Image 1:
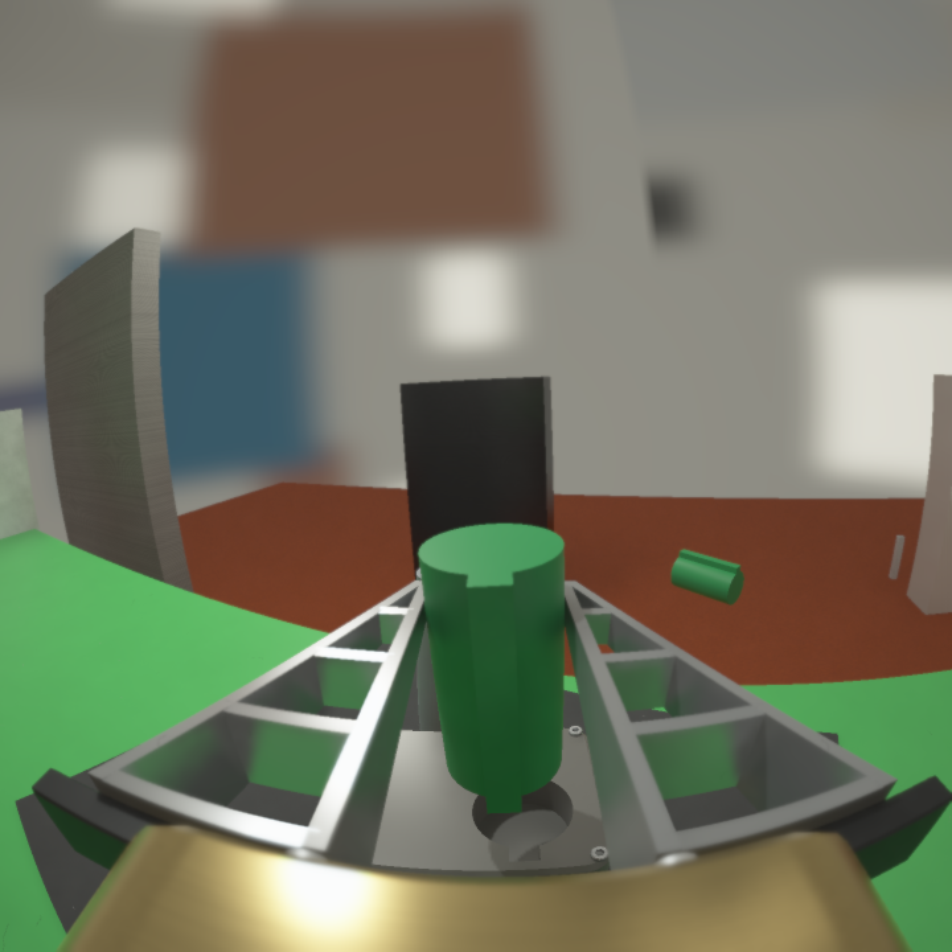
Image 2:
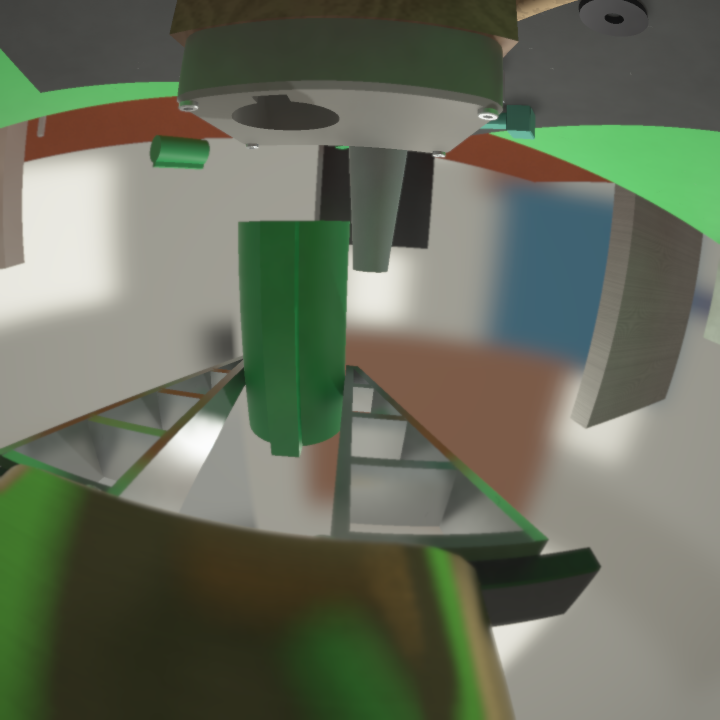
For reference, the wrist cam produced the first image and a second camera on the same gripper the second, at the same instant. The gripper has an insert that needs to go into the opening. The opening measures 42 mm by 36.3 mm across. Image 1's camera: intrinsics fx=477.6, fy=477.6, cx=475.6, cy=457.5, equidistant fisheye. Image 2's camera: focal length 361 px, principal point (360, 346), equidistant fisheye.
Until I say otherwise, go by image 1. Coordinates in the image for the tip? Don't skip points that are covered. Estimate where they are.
(504, 756)

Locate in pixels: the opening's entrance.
(522, 809)

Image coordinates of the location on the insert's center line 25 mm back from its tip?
(500, 696)

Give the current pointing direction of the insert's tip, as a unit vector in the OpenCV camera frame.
[0.07, 0.98, 0.16]

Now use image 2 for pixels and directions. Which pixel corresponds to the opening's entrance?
(285, 117)

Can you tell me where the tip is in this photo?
(293, 220)

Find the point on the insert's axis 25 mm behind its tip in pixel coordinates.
(293, 297)

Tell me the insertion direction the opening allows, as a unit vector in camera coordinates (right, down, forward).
[0.06, -0.94, -0.33]

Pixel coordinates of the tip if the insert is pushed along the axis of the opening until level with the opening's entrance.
(300, 112)

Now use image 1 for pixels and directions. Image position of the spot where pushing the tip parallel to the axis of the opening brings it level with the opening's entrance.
(505, 822)

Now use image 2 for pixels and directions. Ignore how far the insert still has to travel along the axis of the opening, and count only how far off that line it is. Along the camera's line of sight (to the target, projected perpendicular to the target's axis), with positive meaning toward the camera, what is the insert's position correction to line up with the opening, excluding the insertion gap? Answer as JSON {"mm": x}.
{"mm": -7.3}

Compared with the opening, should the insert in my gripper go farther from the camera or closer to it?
It should go farther from the camera.

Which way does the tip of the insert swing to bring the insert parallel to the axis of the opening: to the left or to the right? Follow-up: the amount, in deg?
1° right

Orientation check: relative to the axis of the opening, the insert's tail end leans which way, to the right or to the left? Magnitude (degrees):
1° right

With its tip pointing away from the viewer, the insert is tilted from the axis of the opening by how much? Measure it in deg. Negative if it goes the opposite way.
0

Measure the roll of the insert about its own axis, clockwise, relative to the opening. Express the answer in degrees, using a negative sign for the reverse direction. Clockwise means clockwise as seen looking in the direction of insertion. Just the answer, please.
0

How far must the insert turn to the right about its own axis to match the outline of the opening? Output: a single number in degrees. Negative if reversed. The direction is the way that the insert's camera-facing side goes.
0

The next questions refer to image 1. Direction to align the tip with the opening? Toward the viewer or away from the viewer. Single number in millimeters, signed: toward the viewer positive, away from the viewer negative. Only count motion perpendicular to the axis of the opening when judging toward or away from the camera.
-6.3

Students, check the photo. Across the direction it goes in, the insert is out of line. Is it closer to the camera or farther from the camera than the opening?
Closer
